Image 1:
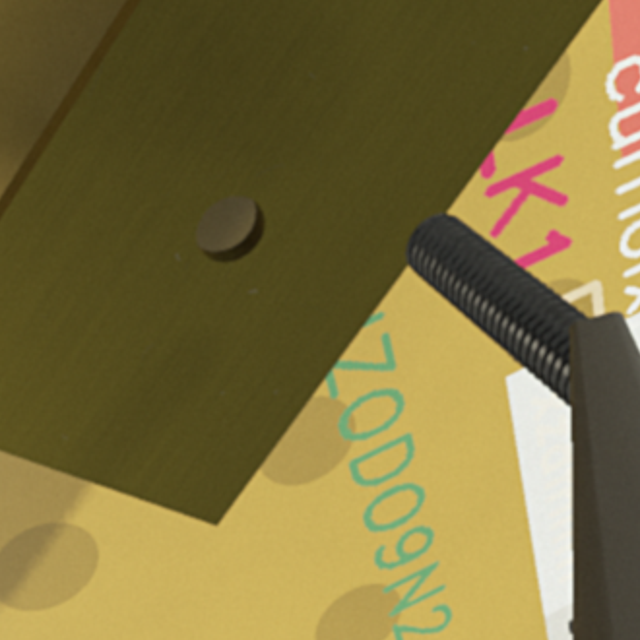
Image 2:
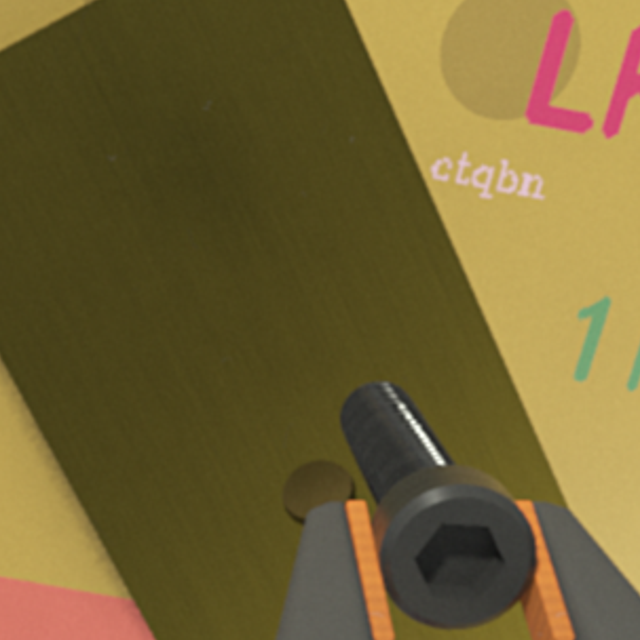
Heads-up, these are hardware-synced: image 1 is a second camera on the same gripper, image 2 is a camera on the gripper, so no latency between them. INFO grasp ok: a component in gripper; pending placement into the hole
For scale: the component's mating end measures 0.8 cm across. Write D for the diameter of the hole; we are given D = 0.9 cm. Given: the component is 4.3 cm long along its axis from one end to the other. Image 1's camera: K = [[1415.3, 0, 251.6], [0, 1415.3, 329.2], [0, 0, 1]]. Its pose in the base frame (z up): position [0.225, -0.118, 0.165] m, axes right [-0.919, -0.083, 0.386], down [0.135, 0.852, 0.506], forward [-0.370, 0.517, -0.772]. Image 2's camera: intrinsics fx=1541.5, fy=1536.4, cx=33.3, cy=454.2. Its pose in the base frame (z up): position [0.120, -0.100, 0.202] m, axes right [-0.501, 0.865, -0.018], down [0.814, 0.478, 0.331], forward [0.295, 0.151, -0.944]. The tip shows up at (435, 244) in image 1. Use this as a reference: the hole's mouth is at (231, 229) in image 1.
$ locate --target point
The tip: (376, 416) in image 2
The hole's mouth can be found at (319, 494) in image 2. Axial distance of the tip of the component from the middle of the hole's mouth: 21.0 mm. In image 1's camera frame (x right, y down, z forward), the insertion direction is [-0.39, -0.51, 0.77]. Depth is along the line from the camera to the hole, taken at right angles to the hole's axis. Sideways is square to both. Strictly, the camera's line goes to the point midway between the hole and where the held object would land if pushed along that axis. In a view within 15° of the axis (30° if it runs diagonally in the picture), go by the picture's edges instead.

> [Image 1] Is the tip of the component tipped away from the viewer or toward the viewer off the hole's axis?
away

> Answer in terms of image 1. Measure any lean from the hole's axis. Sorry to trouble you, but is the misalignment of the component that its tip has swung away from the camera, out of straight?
Yes

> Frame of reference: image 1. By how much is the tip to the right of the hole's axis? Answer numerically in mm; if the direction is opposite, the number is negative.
+16

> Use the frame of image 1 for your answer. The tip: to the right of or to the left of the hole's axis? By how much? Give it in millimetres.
16 mm right

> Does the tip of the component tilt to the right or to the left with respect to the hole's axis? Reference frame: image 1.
left
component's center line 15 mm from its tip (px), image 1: (509, 304)
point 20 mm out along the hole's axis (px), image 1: (299, 312)
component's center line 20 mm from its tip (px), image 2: (409, 474)
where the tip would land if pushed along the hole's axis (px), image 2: (342, 362)
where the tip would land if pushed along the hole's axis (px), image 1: (351, 165)

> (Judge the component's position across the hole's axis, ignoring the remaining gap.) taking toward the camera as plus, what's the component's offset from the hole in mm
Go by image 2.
+14 mm

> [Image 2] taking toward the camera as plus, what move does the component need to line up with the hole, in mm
-14 mm
